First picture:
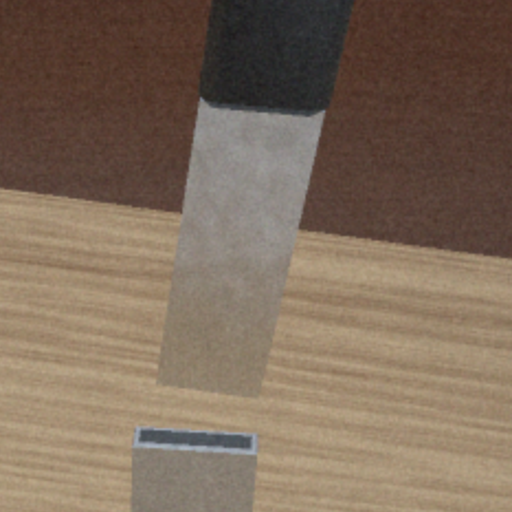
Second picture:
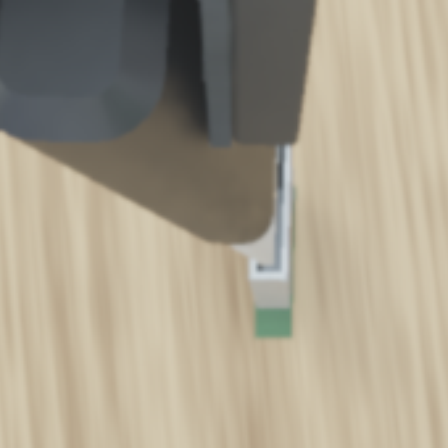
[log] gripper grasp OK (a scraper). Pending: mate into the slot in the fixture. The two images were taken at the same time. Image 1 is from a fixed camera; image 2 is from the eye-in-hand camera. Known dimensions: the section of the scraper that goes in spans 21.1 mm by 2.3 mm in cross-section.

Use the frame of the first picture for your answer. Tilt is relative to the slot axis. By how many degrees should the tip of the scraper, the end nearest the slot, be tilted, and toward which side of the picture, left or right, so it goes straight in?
6° to the right
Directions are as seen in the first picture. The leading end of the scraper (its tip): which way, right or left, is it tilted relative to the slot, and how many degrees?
Left, 6°
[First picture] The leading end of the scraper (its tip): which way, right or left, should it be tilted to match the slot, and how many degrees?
Right, 6°
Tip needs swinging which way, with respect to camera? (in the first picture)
Toward the camera.
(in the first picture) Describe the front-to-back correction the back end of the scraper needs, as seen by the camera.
Leaning away from the camera
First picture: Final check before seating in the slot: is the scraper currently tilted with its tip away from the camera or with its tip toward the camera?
It is tilted with its tip 3° away from the camera.
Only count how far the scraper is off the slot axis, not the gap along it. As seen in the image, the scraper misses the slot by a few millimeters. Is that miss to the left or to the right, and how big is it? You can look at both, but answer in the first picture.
To the right, 1.9 mm
